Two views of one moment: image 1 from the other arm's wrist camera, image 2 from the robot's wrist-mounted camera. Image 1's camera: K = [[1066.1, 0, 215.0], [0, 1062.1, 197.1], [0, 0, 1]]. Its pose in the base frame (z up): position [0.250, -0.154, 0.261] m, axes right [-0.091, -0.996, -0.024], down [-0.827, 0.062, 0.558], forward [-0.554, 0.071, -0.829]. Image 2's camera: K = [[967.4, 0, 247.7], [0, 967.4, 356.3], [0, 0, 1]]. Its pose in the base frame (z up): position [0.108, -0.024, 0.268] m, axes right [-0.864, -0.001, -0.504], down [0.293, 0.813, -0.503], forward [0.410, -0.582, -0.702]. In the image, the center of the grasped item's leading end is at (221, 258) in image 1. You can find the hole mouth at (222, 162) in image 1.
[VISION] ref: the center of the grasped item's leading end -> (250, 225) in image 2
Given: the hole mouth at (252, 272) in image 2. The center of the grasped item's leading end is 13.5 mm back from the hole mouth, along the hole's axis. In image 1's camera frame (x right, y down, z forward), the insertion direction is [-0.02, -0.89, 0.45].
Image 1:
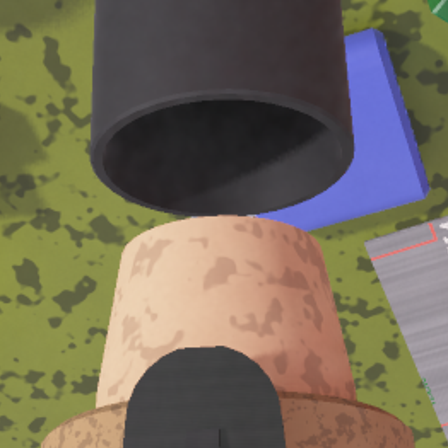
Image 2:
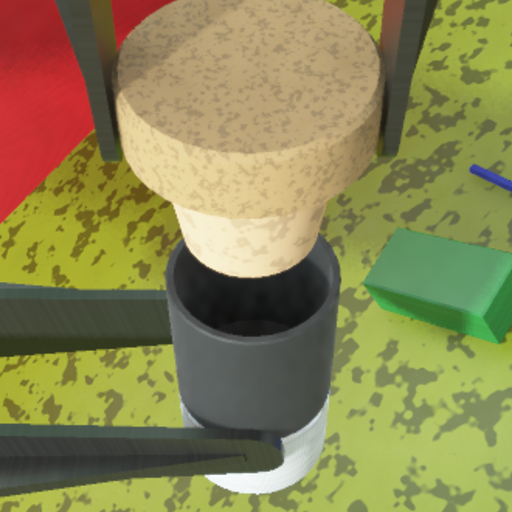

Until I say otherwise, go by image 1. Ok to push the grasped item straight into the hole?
Yes. It's lined up and straight, so slide it straight in.
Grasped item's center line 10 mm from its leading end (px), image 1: (224, 336)
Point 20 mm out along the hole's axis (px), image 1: (226, 309)
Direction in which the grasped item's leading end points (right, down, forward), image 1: [-0.02, -0.89, 0.45]
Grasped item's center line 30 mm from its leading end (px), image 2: (248, 91)
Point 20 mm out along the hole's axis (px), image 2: (252, 198)
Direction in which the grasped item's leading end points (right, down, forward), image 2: [0.01, 0.58, 0.81]
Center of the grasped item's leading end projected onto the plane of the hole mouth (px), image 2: (251, 274)
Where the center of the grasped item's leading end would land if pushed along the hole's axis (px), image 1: (219, 161)
